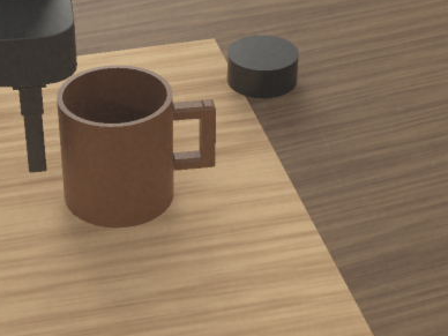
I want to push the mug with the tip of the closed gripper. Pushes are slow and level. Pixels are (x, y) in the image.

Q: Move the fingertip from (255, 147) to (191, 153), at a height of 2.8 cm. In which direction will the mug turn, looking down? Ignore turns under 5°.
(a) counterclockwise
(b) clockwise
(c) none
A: c
